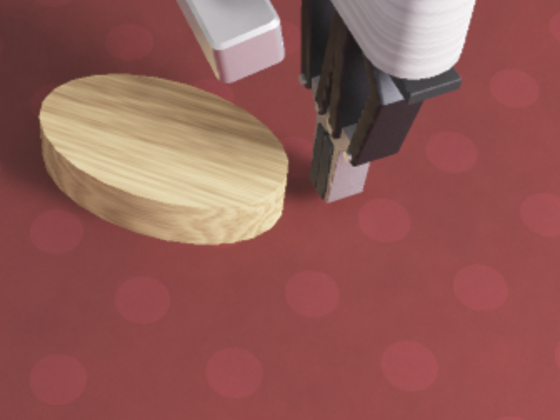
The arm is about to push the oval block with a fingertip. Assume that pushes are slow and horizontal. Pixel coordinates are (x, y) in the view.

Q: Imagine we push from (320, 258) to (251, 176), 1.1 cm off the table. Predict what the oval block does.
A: It slides, and turns counterclockwise by about 15° (seen from above).
